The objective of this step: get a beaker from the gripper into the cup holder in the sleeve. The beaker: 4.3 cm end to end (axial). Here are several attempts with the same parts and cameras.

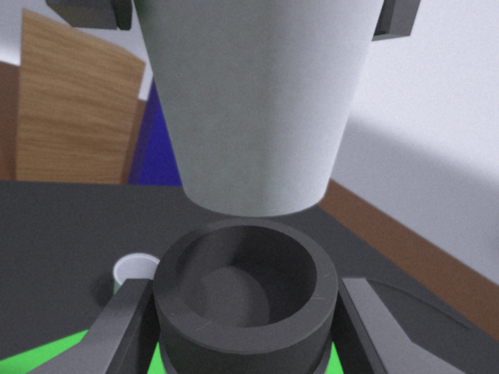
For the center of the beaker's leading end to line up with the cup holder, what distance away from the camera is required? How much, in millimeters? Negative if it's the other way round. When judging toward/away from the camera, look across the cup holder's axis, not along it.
-1
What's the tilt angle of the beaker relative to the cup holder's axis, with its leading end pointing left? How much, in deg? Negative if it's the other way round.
0.0
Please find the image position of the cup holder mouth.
(245, 263)
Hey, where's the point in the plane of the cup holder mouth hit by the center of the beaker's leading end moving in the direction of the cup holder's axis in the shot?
(252, 261)

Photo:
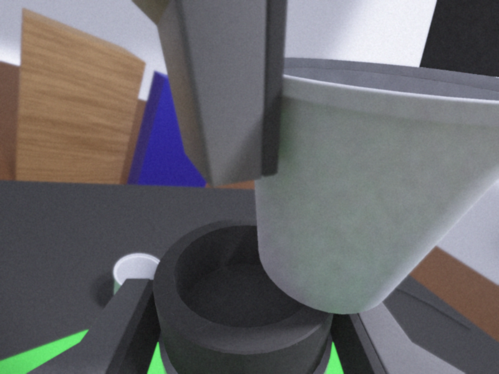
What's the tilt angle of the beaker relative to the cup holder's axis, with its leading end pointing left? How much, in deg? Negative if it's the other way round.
4.6
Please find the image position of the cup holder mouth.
(245, 263)
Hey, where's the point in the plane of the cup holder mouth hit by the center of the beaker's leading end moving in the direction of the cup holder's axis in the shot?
(319, 269)

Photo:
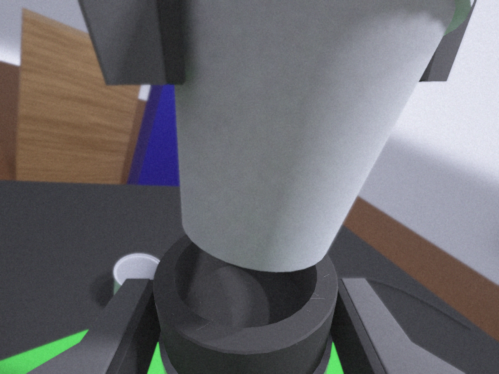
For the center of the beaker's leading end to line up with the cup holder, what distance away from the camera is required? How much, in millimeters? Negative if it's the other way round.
5
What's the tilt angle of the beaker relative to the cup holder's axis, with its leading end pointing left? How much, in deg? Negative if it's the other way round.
9.9
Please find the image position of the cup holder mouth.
(245, 263)
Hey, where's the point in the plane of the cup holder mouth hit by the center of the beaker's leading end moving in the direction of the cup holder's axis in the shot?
(254, 277)

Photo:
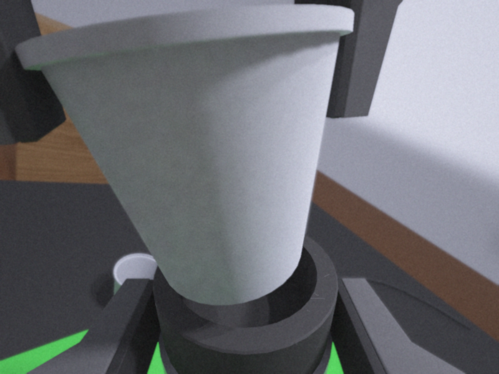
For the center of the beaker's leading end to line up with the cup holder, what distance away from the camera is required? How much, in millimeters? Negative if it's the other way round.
5
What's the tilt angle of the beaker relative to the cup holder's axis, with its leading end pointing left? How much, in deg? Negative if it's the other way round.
-6.2
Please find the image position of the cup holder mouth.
(245, 263)
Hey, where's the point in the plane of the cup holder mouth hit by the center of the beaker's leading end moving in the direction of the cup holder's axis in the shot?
(232, 276)

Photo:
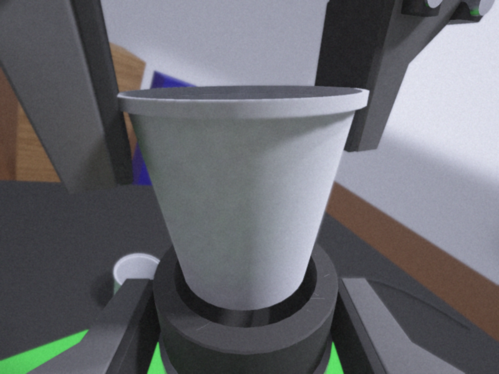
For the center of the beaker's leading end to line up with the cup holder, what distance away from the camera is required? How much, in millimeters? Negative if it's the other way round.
0
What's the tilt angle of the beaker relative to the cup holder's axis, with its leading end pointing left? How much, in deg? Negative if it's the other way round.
-0.6
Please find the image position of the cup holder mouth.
(245, 263)
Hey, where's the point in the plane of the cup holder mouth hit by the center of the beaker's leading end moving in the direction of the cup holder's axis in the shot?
(244, 263)

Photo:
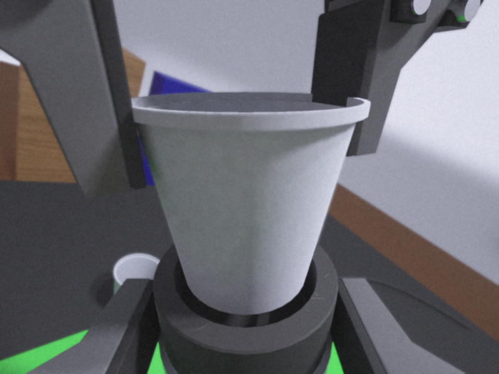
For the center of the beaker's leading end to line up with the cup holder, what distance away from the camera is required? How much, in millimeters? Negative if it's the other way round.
0
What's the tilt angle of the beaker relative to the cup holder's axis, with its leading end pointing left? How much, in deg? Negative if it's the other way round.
0.0
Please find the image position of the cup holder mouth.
(245, 263)
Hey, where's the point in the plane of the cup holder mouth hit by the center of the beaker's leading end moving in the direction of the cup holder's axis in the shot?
(245, 263)

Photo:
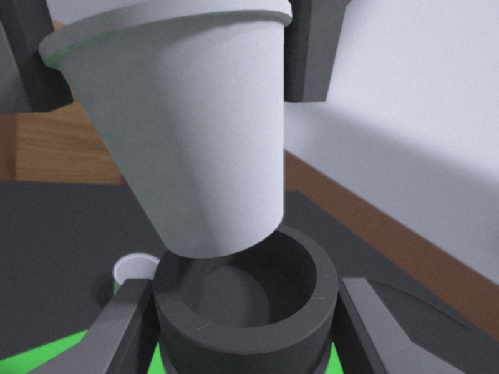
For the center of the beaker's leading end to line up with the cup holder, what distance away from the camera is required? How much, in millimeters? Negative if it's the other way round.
-5
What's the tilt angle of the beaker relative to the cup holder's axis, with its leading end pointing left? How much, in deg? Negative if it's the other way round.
-10.9
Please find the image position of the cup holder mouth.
(245, 263)
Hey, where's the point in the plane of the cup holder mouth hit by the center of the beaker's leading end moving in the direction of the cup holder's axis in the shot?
(224, 253)
